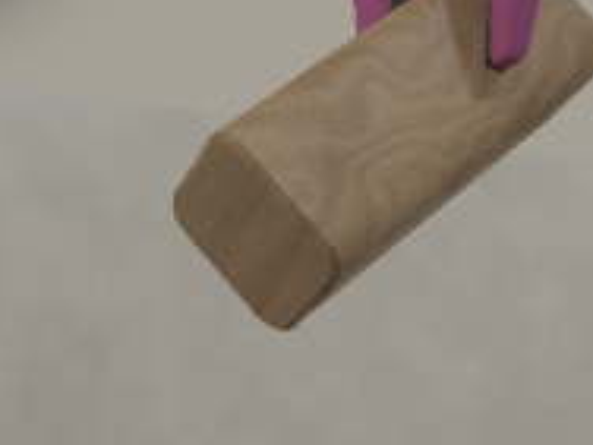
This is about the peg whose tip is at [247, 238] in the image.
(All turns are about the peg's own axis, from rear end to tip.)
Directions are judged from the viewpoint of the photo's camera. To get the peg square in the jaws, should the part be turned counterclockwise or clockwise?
clockwise
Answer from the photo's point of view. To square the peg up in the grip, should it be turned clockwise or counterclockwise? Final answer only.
clockwise
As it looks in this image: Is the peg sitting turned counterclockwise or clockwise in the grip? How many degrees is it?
11° counterclockwise
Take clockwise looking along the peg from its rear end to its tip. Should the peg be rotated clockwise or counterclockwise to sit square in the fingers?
counterclockwise
